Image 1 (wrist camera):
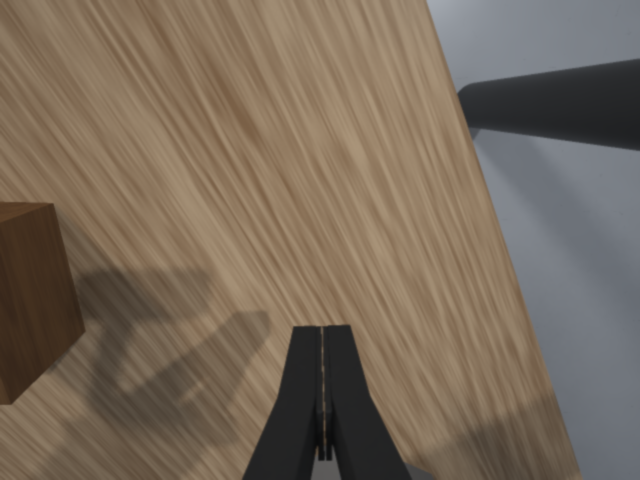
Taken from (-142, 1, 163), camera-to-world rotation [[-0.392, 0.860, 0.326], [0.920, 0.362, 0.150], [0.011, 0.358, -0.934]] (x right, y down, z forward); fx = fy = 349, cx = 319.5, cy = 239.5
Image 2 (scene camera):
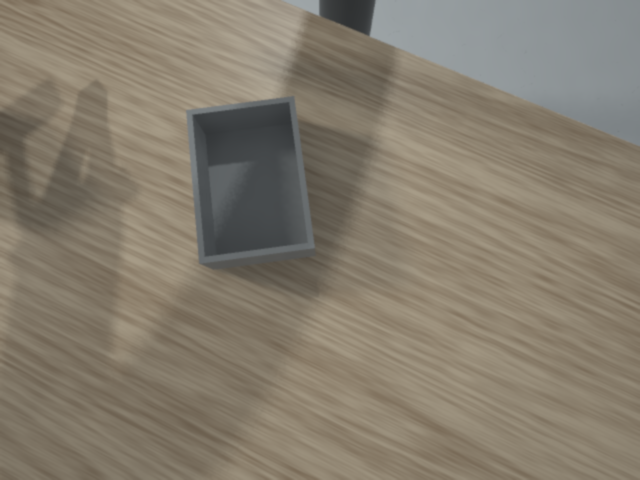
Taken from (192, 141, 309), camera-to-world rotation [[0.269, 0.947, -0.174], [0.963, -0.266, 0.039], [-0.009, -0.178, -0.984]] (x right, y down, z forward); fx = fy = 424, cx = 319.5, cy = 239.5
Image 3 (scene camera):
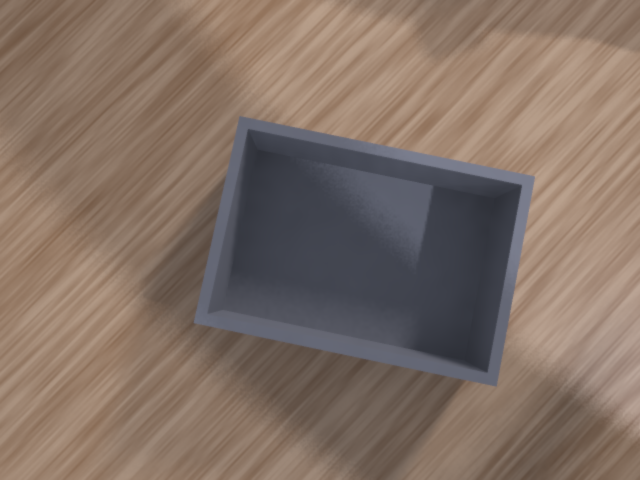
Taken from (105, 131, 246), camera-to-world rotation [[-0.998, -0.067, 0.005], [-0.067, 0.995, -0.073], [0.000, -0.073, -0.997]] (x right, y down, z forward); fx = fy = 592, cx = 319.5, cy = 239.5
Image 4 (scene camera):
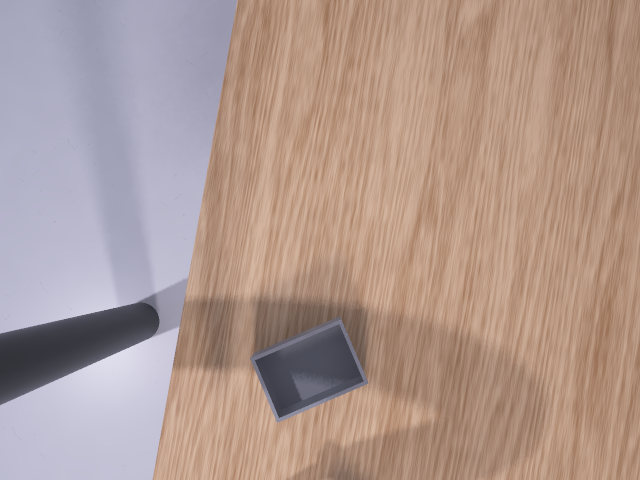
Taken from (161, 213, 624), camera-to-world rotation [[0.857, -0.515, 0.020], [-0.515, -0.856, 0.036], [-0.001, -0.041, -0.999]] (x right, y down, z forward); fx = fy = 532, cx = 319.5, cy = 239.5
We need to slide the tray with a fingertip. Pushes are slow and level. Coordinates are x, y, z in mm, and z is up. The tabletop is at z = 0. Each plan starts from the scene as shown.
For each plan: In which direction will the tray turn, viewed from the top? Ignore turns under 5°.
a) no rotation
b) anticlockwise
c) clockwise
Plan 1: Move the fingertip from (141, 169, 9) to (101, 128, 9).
c
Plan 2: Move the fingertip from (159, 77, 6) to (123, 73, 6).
c
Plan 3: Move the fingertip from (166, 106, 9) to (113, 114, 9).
a
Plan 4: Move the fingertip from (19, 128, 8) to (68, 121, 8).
a
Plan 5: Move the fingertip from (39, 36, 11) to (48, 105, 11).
c
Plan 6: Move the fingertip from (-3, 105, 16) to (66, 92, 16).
b
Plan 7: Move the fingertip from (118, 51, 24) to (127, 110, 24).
b
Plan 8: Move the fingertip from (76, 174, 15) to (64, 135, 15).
b
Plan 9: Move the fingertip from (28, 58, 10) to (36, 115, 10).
c
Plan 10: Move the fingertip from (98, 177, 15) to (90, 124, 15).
a
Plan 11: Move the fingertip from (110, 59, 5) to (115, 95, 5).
b
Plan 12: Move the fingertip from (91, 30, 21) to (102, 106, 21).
b
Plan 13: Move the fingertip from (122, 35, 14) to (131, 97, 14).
b
